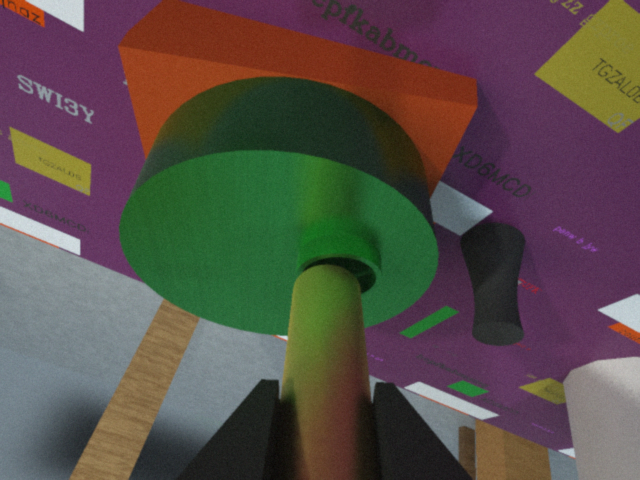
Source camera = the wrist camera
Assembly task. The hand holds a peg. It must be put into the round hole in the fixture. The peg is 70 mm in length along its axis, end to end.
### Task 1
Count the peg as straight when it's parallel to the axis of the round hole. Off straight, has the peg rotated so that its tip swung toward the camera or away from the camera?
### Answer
Away from the camera

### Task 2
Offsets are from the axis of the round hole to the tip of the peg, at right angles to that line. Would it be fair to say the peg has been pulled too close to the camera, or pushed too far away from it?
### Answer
pushed

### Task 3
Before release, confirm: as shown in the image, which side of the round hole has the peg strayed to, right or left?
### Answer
Left

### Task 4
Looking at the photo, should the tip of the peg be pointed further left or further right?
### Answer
It should be pointed further right.
